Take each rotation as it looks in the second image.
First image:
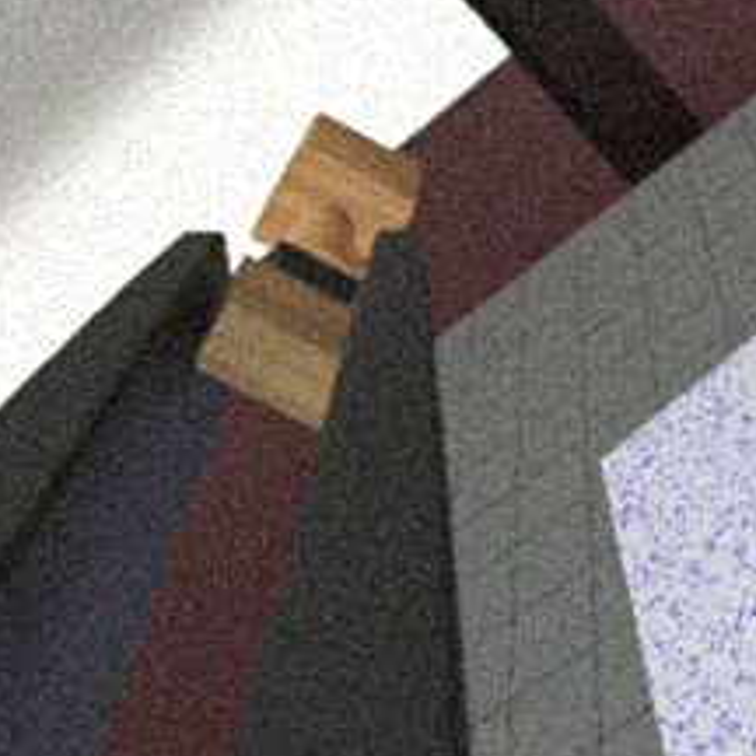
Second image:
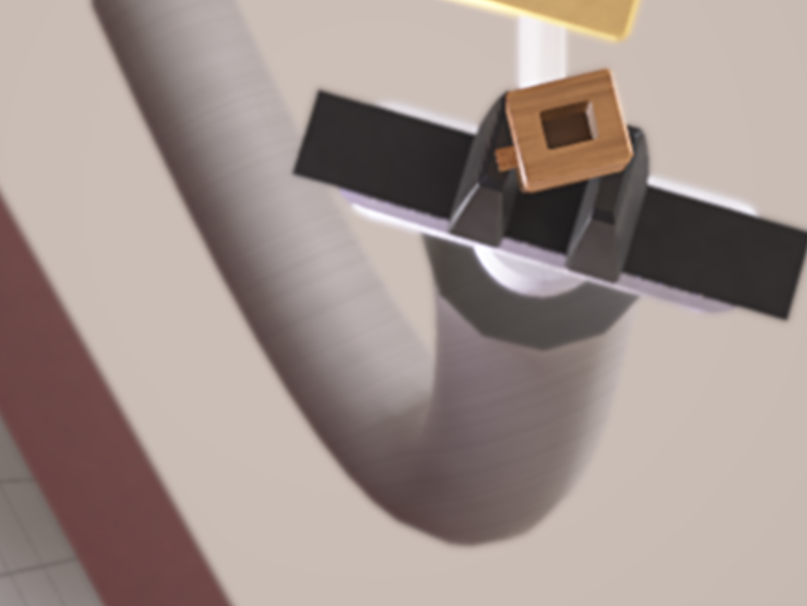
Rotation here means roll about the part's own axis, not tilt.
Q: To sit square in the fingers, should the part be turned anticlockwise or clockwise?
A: Clockwise
